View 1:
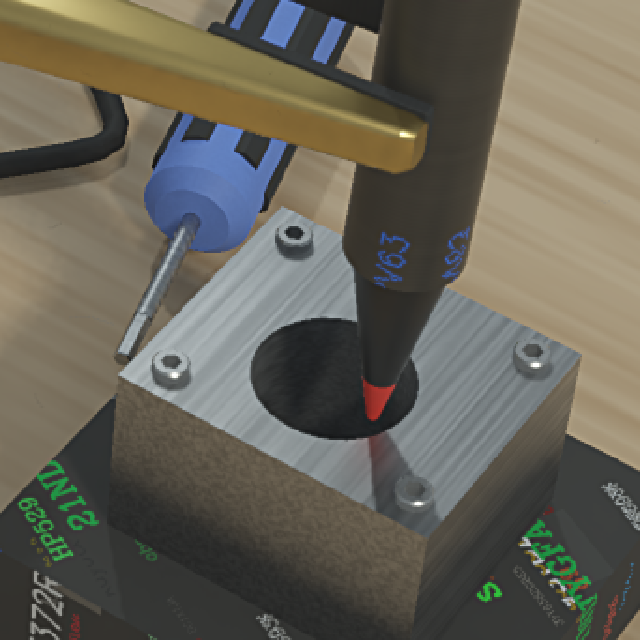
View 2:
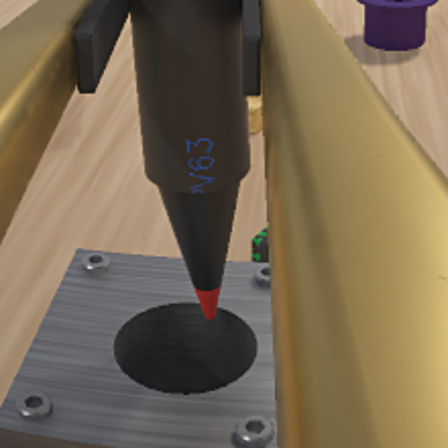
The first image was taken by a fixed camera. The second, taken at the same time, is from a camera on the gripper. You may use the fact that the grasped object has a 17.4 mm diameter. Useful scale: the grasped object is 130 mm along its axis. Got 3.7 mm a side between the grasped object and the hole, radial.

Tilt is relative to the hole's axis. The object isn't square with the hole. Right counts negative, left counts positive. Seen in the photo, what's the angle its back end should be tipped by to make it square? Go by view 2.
-2°

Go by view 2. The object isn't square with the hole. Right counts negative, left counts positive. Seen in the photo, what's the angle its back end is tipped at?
2°

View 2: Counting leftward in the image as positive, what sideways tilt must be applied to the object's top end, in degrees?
-2°

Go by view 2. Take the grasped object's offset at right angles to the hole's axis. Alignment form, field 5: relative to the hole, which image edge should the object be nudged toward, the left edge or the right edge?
Left edge

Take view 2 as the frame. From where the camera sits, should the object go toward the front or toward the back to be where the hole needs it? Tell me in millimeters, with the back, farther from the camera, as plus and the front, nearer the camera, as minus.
-8 mm

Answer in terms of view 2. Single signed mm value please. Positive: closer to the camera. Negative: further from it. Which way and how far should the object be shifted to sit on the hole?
8

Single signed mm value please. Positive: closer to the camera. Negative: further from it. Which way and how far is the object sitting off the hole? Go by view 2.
-8
